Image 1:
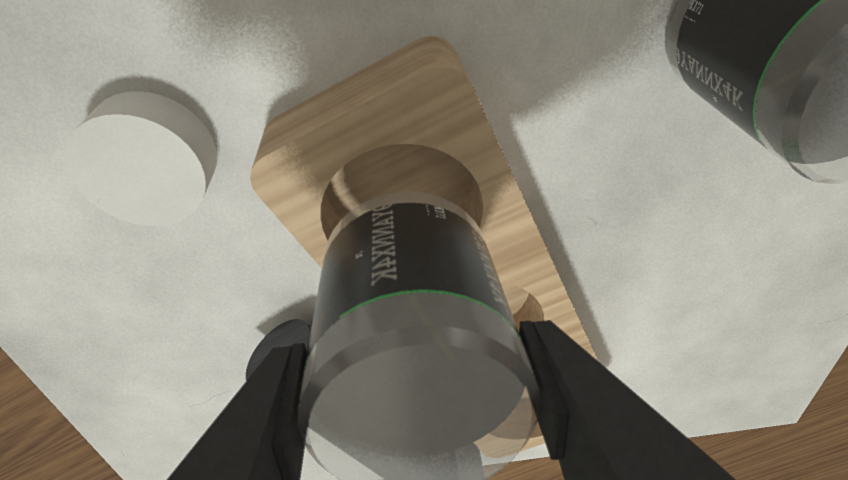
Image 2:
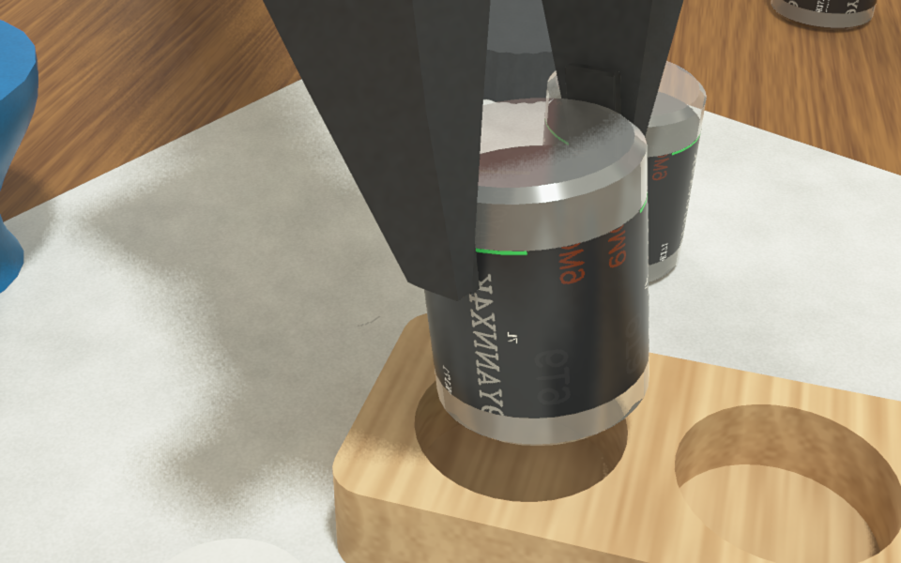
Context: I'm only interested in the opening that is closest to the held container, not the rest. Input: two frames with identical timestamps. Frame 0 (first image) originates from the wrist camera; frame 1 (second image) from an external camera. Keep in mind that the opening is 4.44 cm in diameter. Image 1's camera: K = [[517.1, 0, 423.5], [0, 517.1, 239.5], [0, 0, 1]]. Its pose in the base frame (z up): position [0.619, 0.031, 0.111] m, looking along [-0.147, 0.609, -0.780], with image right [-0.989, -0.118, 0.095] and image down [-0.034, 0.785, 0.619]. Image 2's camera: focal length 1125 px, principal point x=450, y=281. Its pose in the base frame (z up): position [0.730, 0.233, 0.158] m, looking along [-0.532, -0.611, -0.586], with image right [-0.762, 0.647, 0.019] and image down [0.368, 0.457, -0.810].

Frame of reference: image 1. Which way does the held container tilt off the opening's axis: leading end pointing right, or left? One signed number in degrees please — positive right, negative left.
0
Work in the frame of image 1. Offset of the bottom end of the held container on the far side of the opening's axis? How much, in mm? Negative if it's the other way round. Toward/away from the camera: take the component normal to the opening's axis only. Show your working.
Image 1: leading end at x=406, y=262, opening at x=402, y=216
Image 2: leading end at x=542, y=384, opening at x=520, y=422
Let g be the gap along the axis, d the offset away from image 1's camera, and s the offset to the right in image 1
s ≈ -0.3 mm
In image 1 it looks 11.7 mm out along the axis: 0.59 g + 0.81 d = 11.7
In image 2 it looks 7.8 mm out along the axis: 0.73 g - 0.38 d + 0.57 s = 7.8
Solving: g = 13.4 mm, d = 4.7 mm
=> 4.7
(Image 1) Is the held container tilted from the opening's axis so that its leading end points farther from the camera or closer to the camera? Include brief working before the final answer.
If it were straight, the held container would be seen about 41° from end-on
It's seen about 33° from end-on
Its tail end leans 41 - 33 = 8° closer to the camera, so its leading end points farther from the camera
=> Farther
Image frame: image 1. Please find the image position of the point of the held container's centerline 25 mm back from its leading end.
x=412, y=323
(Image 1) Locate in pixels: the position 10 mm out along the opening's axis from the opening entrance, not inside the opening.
x=405, y=239
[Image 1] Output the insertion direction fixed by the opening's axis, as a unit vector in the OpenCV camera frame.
[-0.09, -0.62, 0.78]
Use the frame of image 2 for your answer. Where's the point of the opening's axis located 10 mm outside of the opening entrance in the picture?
x=523, y=386
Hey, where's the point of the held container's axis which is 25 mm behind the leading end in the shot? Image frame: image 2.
x=535, y=277
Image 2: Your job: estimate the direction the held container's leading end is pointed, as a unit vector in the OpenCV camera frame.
[0.10, 0.86, 0.51]
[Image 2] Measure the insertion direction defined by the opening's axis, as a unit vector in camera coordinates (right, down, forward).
[-0.02, 0.81, 0.59]
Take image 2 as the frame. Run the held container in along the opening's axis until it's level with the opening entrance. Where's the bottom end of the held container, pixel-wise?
x=538, y=434
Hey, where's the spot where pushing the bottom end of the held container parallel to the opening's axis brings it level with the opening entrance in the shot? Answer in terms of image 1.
x=403, y=230
